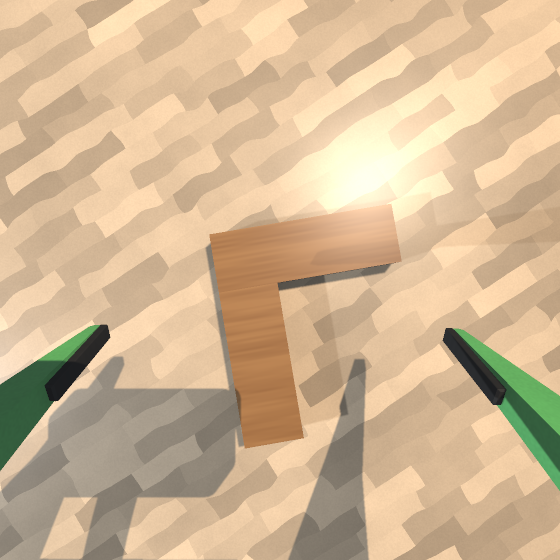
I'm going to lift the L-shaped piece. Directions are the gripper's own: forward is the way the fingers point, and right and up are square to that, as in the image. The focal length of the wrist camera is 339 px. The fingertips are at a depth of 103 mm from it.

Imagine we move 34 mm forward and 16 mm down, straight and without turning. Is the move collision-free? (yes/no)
yes
